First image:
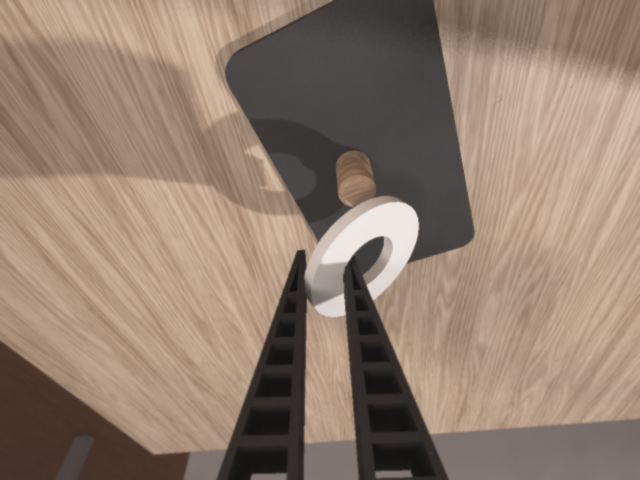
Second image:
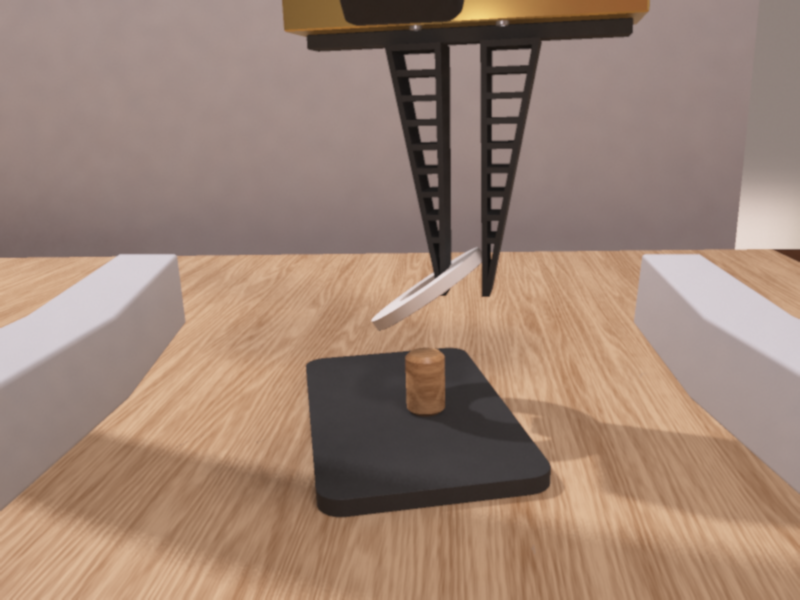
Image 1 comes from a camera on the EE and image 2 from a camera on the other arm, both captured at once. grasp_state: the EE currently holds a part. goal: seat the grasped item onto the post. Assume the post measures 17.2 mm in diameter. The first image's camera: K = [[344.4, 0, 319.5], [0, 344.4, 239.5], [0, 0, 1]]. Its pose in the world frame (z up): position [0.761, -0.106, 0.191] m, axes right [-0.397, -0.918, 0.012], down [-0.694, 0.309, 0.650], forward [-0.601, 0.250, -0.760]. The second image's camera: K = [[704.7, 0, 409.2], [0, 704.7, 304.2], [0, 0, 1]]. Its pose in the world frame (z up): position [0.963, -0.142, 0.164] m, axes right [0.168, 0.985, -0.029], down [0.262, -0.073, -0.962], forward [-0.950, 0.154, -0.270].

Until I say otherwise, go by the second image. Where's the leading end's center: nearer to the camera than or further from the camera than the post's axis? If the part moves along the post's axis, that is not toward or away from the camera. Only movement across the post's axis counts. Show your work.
The second image: leading end at (431, 293), post at (424, 352)
The first image: leading end at (360, 256), post at (357, 194)
Let g be the gap along the axis, d the offset away from the second image's camera, and s the offset to the right in the second image
s ≈ 3.5 mm
In the second image it looks 26.6 mm out along the axis: 0.94 g + 0.34 d = 26.6
In the first image it looks 26.7 mm out along the axis: 0.55 g + 0.83 d + 0.01 s = 26.7
Solving: g = 21.9 mm, d = 17.6 mm
Answer: further
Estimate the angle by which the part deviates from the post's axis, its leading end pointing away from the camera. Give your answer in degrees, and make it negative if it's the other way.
-9
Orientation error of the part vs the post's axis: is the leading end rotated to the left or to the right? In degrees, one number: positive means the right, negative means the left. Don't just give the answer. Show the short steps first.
Leading end at (431, 293)
10 mm back along its center line: (418, 275)
If it were straight, that would be at (430, 272)
The difference has a component of 12.1 px to the left
At about 2.21 px/mm, that's 12.1 / 2.21 = 5.5 mm
Its back end leans asin(5.5 / 10) = 33° that way, so its leading end points to the right
Answer: 33
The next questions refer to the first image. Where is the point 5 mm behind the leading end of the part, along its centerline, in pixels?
(367, 263)
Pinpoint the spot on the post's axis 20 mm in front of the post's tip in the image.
(362, 221)
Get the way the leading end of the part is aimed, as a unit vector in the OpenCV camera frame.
[-0.57, -0.54, 0.62]
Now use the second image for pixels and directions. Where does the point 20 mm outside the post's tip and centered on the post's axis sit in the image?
(423, 308)
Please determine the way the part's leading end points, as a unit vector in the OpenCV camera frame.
[0.57, 0.82, 0.09]
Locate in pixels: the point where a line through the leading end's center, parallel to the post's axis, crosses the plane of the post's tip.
(432, 339)
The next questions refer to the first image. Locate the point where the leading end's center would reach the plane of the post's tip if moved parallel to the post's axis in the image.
(355, 225)
